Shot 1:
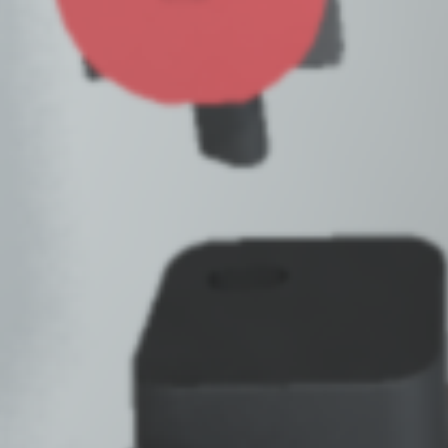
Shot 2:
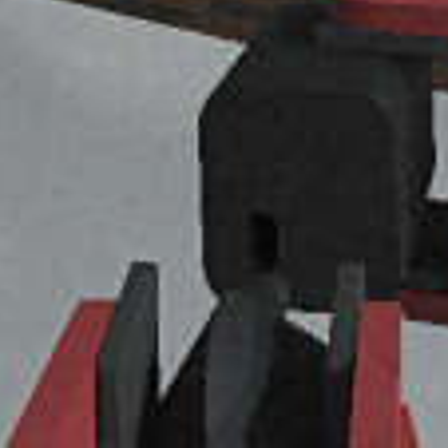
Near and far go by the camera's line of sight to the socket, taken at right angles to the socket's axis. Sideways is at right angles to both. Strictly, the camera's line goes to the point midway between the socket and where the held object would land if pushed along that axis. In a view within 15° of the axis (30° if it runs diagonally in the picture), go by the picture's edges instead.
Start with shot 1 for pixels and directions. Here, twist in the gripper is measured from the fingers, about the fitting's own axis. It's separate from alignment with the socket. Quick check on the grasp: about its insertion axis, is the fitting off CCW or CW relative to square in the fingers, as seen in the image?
CW
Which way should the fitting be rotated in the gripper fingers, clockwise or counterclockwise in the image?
Counterclockwise
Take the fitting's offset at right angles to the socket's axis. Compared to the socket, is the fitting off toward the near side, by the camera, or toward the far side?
Toward the near side, 3.2 mm.
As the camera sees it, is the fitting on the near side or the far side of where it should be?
the near side
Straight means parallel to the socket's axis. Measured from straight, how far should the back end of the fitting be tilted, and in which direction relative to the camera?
7°, away from the camera
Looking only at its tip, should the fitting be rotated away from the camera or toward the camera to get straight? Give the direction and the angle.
Toward the camera, 7°
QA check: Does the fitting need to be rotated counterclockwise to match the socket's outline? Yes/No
Yes
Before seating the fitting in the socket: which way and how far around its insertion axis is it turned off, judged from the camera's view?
clockwise 32°
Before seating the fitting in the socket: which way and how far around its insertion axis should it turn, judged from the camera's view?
counterclockwise 32°
